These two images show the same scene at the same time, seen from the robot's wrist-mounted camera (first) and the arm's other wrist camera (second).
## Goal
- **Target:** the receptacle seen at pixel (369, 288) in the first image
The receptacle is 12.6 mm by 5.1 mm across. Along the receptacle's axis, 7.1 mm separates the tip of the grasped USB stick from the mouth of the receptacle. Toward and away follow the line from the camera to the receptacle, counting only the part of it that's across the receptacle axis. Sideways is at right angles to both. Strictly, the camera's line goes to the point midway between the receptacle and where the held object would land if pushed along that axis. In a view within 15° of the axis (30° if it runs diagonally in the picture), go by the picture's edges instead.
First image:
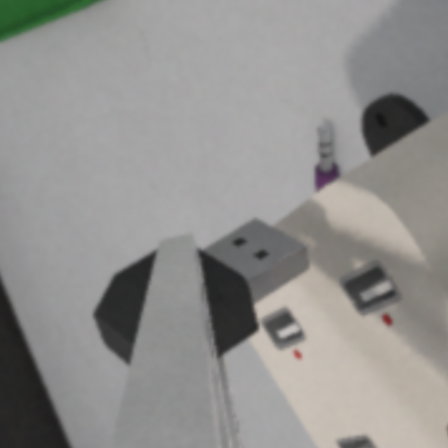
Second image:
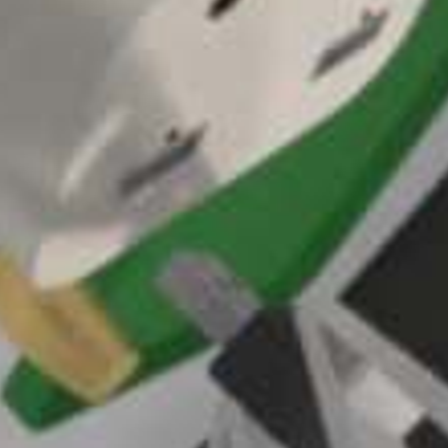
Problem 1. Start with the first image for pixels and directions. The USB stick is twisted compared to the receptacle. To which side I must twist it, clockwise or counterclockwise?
Counterclockwise
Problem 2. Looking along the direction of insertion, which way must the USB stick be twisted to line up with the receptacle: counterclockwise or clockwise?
counterclockwise
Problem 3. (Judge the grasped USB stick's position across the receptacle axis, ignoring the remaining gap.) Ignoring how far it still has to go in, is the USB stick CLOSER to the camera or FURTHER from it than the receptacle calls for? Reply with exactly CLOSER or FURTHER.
FURTHER
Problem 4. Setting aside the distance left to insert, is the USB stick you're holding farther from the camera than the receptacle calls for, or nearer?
Farther
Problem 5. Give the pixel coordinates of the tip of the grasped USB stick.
(283, 242)
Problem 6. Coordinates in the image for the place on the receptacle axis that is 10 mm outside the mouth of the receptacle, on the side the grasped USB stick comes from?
(319, 323)
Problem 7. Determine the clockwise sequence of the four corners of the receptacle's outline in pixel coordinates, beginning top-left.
(342, 283), (378, 264), (397, 294), (359, 311)
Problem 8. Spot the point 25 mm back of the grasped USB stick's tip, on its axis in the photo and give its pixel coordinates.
(145, 327)
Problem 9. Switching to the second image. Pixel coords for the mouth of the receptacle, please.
(159, 165)
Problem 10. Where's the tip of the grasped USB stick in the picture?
(182, 266)
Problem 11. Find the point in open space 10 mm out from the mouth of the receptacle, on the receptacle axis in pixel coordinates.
(221, 224)
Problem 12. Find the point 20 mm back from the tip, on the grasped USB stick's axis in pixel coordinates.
(302, 383)
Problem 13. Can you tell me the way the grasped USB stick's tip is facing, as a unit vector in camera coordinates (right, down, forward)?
[-0.66, -0.62, 0.42]
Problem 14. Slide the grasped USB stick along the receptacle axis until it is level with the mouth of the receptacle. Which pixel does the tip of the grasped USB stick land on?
(141, 226)
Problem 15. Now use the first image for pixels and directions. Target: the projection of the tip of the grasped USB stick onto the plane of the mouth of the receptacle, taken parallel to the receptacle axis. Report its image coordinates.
(318, 219)
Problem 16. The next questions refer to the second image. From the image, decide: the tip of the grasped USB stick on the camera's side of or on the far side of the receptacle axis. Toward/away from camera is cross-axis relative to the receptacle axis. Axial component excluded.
far side
